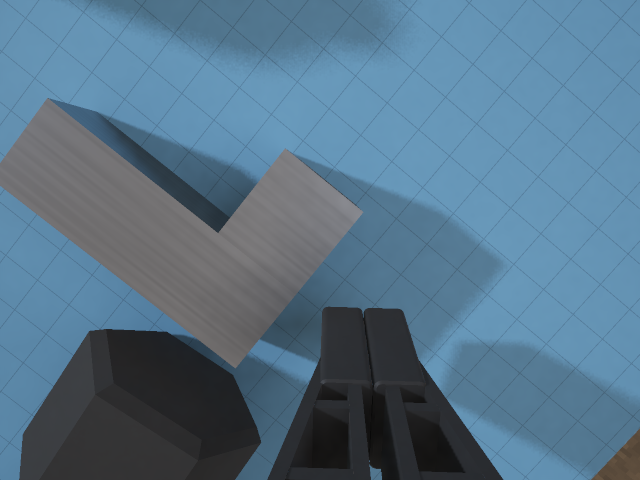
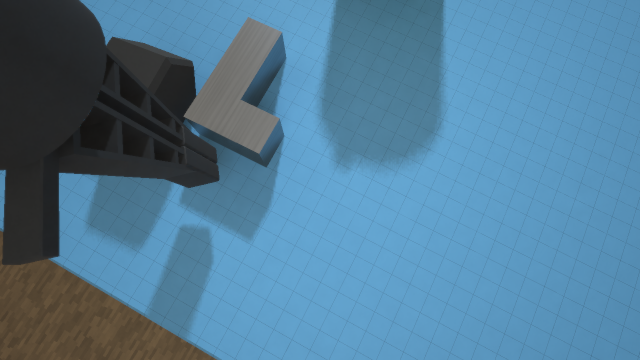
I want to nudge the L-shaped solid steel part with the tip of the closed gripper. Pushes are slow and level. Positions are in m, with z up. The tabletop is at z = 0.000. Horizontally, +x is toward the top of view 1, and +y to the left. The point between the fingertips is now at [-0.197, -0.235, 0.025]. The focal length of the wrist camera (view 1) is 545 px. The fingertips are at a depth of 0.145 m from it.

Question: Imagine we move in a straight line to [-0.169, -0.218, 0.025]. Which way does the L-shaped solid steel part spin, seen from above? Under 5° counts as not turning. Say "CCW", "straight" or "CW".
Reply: CCW
